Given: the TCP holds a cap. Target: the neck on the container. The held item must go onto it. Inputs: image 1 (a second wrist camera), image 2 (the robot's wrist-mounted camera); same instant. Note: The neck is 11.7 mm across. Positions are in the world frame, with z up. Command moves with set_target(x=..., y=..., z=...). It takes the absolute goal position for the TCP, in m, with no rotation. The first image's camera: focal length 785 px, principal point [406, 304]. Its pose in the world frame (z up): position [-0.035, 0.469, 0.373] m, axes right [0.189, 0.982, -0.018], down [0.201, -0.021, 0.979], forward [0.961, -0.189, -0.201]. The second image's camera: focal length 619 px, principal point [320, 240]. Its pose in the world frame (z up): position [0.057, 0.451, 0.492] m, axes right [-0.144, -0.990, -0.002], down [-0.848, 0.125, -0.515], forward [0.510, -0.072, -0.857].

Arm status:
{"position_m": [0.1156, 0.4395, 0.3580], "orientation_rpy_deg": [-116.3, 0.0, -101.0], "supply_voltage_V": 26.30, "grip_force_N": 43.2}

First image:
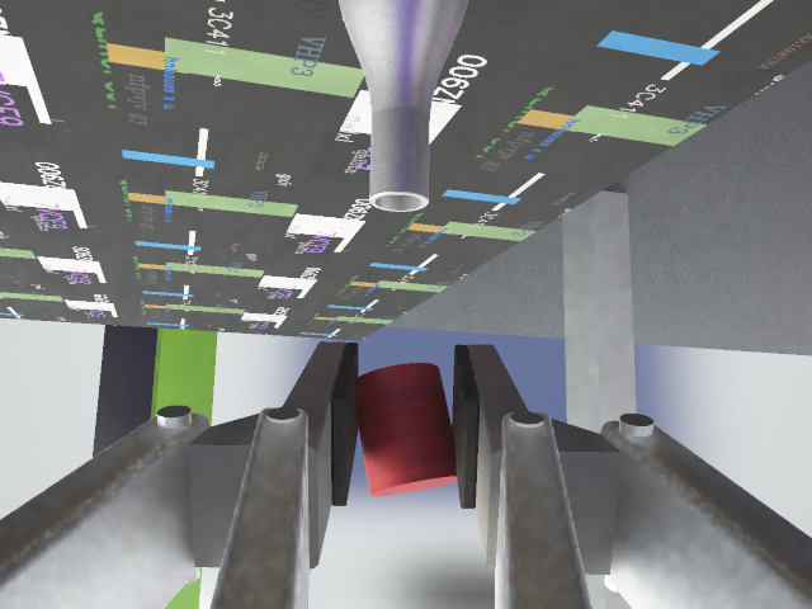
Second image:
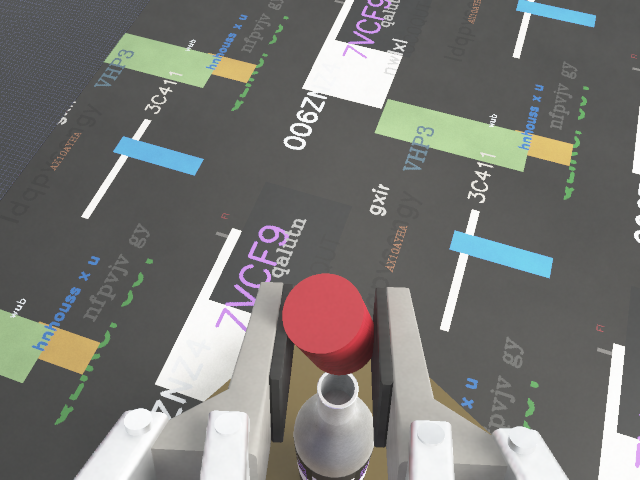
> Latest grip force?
43.2 N

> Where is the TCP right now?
[0.1156, 0.4395, 0.3580]

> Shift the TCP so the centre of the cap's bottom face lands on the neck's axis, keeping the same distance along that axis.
set_target(x=0.1148, y=0.4397, z=0.3580)
